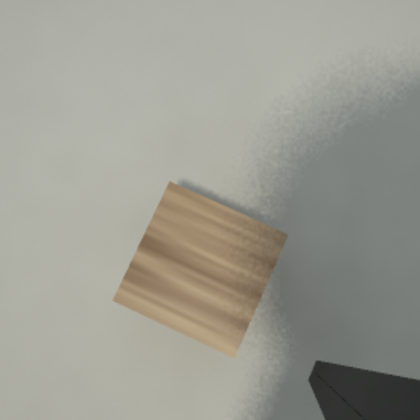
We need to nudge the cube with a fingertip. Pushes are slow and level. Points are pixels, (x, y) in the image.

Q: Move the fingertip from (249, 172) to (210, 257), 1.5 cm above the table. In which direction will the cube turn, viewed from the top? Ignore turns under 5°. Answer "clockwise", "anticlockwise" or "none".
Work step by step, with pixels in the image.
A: In the image, it goes mostly down.
The center of mass is at (203, 269).
The push's line passes through the center of mass.
Pushing down, through the center of mass, slides it with almost no turn.
Answer: none
